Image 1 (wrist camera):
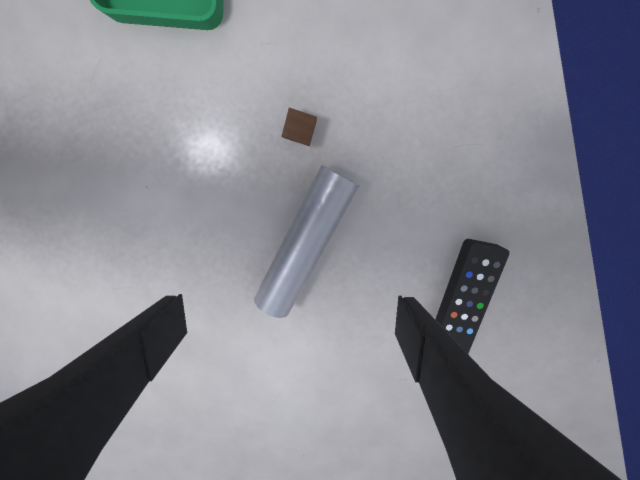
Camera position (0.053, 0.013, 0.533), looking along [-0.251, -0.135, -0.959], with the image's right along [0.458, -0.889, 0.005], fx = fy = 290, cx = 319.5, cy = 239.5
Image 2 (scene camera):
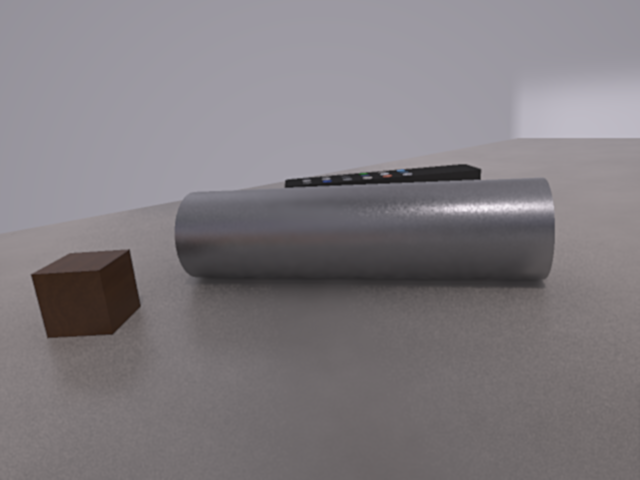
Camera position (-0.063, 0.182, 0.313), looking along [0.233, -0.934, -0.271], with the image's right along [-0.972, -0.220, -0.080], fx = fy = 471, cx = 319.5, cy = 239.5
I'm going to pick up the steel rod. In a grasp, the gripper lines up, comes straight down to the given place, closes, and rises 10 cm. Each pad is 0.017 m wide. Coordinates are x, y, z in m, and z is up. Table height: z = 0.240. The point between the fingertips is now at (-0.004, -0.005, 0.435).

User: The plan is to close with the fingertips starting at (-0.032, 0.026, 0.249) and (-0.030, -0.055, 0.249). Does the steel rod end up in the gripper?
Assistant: Yes.
